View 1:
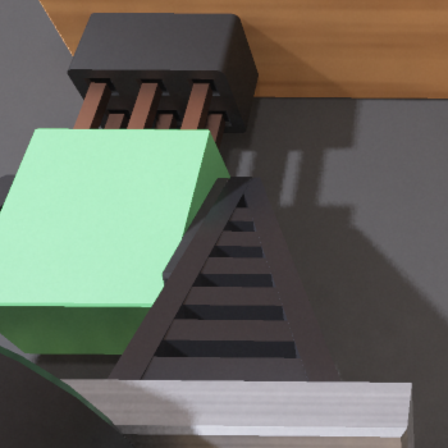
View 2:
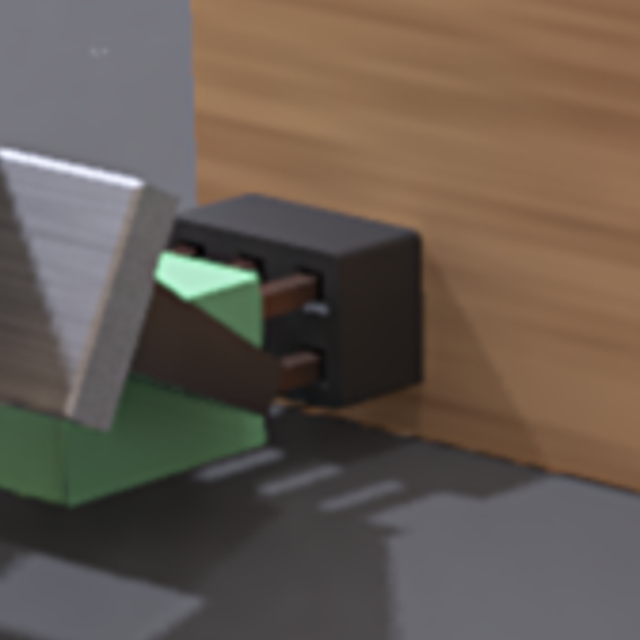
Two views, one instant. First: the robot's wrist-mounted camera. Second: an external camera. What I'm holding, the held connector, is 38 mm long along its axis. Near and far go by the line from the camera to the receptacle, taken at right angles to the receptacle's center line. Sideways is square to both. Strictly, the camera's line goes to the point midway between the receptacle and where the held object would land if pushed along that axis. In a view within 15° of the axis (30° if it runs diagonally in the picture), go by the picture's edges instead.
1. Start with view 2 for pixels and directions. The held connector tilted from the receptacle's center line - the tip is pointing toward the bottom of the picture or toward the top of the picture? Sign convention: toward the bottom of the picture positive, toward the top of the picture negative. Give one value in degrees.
0
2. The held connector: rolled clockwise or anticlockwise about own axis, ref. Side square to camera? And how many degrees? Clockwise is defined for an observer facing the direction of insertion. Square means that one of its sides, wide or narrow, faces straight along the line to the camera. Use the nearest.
22° clockwise
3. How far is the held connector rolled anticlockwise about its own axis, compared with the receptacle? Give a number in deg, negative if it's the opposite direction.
0
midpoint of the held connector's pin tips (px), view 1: (160, 103)
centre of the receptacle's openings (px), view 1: (160, 102)
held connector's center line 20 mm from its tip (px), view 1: (126, 212)
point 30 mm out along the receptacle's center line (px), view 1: (106, 274)
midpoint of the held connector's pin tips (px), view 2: (249, 313)
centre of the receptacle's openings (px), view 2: (250, 313)
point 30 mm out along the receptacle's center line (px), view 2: (31, 377)
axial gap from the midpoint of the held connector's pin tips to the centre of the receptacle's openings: 0.2 mm
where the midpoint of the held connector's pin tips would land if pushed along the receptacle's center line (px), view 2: (250, 313)
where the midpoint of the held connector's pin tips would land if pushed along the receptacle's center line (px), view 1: (160, 102)
